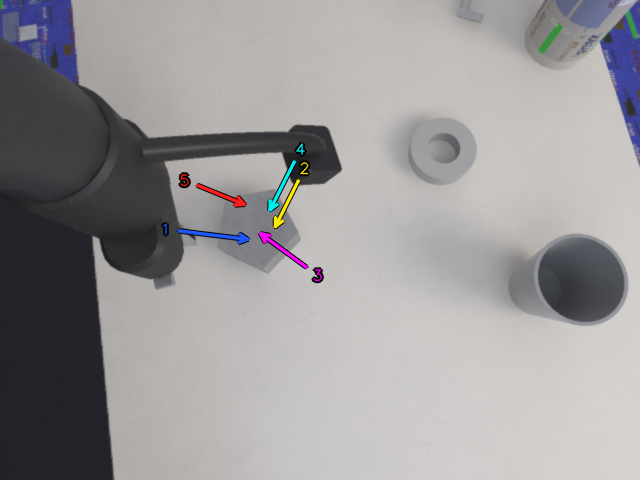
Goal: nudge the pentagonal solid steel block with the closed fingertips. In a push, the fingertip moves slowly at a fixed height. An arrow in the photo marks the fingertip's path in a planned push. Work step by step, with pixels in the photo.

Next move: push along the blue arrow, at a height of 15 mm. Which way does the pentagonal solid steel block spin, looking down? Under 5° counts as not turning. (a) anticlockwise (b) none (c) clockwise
Center of mass: [258, 231]
Path: [179, 230] to [247, 239]
Looking along the push, its line passes 9 mm right of the center of mass.
Pushing on the right turns it counterclockwise.
Answer: a
